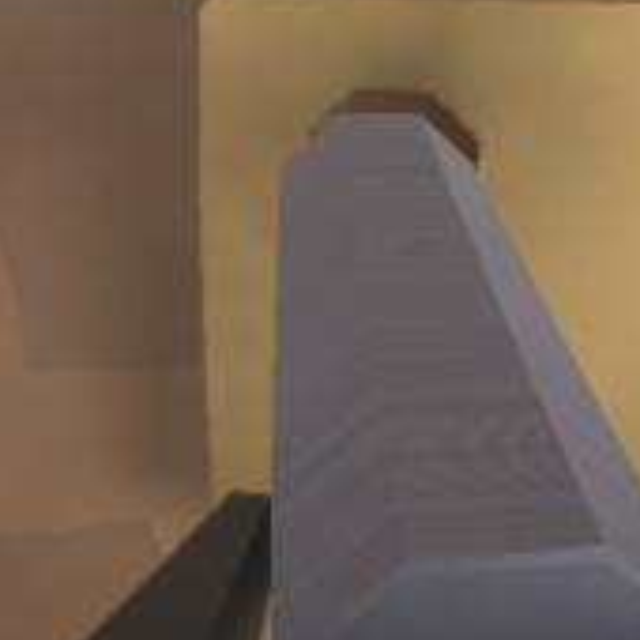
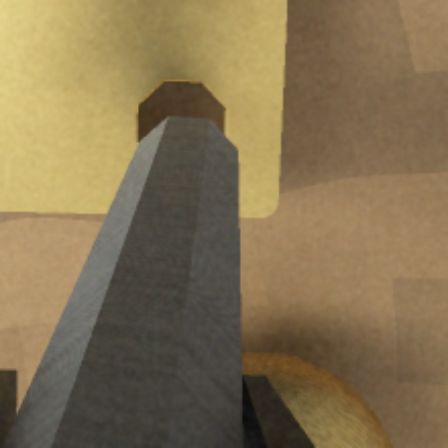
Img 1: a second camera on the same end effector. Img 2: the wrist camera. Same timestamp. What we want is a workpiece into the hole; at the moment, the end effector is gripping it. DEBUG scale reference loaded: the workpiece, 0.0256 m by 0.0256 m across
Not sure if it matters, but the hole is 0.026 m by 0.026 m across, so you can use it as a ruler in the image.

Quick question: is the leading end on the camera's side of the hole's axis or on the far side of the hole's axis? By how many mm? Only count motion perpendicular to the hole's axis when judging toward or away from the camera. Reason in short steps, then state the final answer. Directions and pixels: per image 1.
Image 1: leading end at (377, 203), hole at (392, 175)
Image 2: leading end at (187, 165), hole at (181, 125)
Let g be the gap along the axis, d the offset away from image 1's camera, and s the offset to the right in image 1
s ≈ -0.9 mm
In image 1 it looks 4.2 mm out along the axis: 0.3 g + 0.96 d + 0.01 s = 4.2
In image 2 it looks 9.9 mm out along the axis: 0.33 g - 0.84 d - 0.43 s = 9.9
Solving: g = 22.3 mm, d = -2.6 mm
=> 2.6 mm to the camera's side

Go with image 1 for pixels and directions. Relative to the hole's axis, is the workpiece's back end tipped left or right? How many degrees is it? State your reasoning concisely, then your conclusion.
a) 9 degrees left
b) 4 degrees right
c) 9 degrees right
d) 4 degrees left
Leading end at (377, 203)
50 mm back along its center line: (413, 365)
If it were straight, that would be at (330, 360)
The difference has a component of 80.5 px right
At about 10.7 px/mm, that's 80.5 / 10.7 = 7.5 mm
Its back end leans asin(7.5 / 50) = 9° that way, so its leading end points left
=> c

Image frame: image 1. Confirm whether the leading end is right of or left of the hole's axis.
left

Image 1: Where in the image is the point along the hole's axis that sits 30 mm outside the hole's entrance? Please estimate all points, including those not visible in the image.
(374, 240)

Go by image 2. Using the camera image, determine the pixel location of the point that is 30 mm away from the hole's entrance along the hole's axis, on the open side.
(189, 167)

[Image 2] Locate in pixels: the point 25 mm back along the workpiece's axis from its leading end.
(178, 210)

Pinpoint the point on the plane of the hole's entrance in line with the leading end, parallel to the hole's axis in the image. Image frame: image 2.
(182, 134)

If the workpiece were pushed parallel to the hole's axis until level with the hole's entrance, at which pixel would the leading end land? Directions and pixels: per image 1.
(390, 158)

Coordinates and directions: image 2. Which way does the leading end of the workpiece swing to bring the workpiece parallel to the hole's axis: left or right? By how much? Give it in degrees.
9 degrees left

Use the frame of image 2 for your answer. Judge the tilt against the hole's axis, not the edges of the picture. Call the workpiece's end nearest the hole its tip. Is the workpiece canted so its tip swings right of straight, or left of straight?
Right

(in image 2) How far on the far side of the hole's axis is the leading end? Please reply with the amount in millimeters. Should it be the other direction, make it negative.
2.6

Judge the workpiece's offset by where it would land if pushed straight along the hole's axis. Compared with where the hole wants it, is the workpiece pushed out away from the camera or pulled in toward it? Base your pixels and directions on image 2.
Pushed out

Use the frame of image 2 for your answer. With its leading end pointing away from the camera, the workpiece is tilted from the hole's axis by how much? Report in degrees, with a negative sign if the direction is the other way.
2
